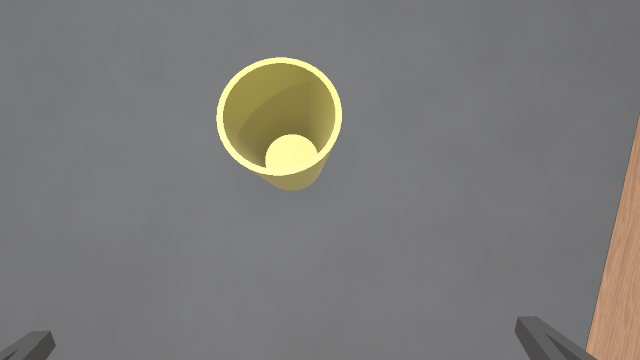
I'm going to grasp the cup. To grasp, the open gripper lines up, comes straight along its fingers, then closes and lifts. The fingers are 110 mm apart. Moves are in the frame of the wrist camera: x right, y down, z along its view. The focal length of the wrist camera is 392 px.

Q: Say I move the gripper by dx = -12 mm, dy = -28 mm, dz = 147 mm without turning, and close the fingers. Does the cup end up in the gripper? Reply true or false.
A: false
